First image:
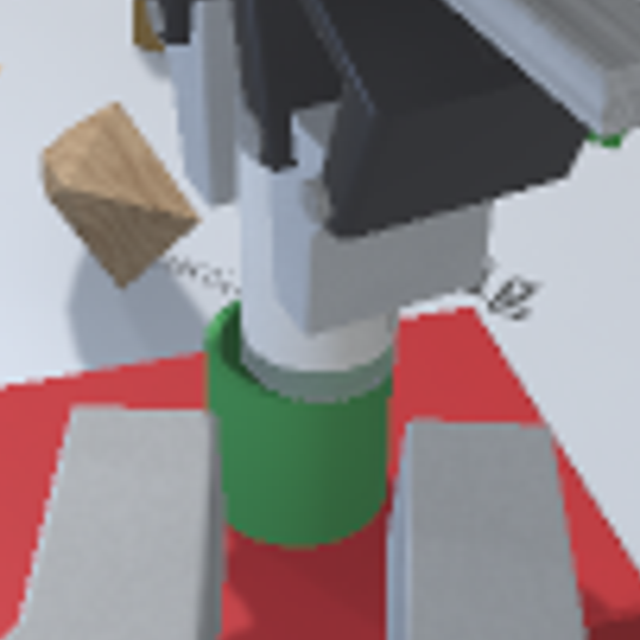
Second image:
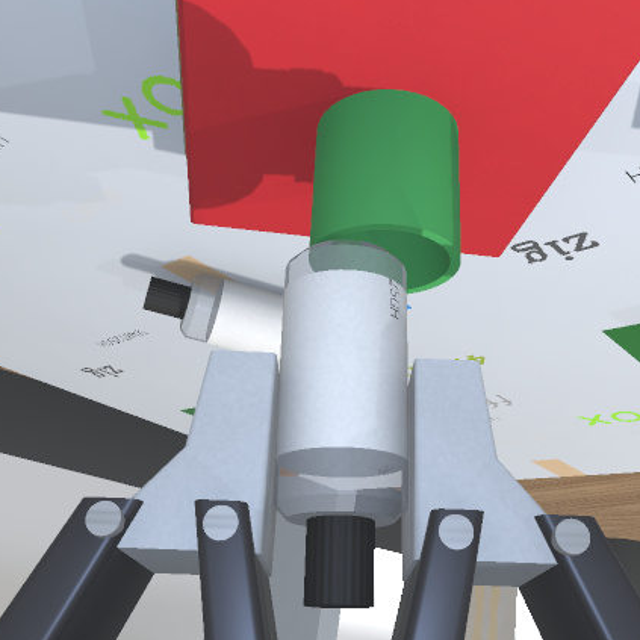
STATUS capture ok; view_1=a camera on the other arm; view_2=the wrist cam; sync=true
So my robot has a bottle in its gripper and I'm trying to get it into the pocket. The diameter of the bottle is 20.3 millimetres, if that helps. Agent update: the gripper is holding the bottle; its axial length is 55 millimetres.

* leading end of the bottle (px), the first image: (319, 365)
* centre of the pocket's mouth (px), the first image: (299, 340)
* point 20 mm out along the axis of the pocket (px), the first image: (299, 214)
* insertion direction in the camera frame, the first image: [-0.02, 0.79, 0.61]
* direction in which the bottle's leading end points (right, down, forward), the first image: [-0.01, 0.81, 0.59]
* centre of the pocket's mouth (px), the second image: (384, 262)
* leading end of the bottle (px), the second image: (345, 263)
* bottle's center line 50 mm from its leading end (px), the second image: (339, 571)
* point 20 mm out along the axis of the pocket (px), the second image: (381, 374)
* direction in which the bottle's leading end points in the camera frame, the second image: [0.01, -0.92, 0.38]
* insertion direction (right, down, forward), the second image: [0.04, -0.92, 0.39]
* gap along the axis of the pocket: 0.3 mm
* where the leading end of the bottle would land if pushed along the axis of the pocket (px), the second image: (346, 261)
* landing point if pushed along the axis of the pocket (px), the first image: (319, 367)
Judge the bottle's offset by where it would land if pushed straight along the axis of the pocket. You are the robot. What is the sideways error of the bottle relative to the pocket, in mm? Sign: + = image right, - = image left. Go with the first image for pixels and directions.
+2.8 mm
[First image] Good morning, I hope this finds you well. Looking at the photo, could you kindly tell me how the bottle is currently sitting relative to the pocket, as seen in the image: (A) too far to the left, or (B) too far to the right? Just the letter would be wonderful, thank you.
B
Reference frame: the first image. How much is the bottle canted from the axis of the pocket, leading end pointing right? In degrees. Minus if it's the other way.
0.5
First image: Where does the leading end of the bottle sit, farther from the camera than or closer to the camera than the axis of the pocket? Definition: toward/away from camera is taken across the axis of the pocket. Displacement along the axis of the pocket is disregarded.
closer
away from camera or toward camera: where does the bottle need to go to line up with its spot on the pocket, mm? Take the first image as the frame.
away from camera, 5.9 mm
